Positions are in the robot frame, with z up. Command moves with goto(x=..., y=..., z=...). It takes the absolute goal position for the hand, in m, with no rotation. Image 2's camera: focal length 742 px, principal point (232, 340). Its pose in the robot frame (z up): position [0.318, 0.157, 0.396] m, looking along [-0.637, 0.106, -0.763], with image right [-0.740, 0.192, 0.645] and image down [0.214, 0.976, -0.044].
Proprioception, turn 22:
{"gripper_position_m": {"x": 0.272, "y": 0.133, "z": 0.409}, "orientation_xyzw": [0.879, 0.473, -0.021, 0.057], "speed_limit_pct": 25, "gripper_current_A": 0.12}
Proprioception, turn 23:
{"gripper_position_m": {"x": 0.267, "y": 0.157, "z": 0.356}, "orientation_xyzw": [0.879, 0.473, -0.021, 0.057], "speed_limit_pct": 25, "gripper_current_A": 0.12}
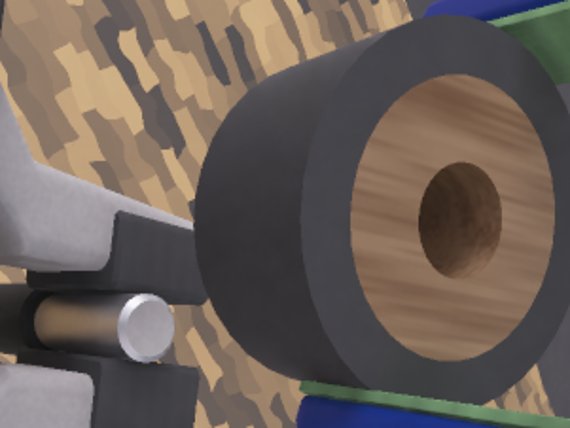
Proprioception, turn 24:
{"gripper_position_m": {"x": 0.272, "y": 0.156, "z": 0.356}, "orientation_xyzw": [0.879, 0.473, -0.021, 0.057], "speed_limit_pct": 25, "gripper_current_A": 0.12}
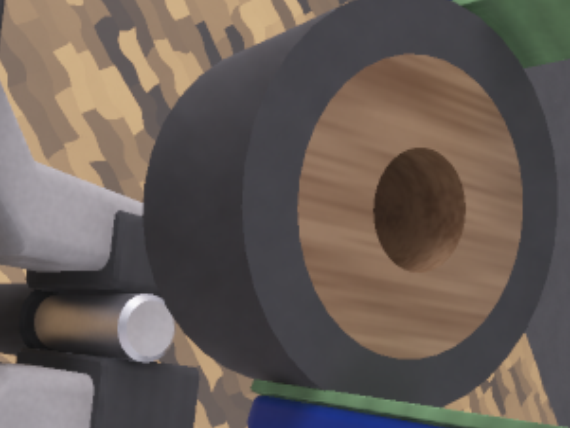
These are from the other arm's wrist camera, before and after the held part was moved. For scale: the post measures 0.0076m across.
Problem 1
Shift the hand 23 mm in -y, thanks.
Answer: goto(x=0.272, y=0.133, z=0.356)

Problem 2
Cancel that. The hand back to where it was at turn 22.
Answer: goto(x=0.272, y=0.133, z=0.409)

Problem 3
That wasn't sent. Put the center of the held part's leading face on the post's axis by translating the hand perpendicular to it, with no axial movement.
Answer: goto(x=0.275, y=0.166, z=0.355)
